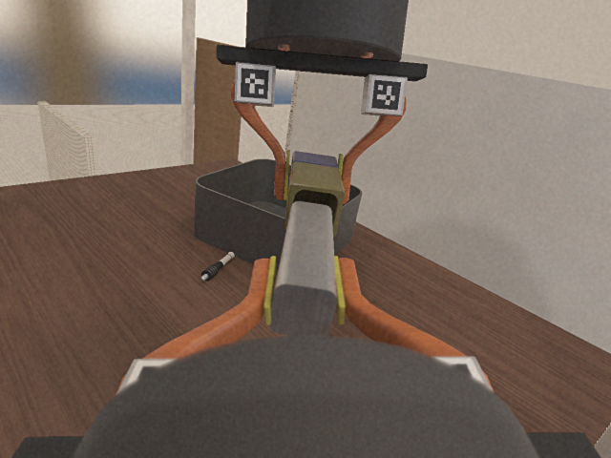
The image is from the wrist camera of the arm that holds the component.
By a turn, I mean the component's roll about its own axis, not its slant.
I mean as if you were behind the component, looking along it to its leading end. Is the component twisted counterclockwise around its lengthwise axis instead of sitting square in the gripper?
no

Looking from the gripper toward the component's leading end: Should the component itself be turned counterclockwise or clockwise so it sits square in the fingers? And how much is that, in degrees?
counterclockwise, 9°

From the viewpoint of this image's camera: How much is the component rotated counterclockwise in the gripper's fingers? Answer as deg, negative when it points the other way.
-9
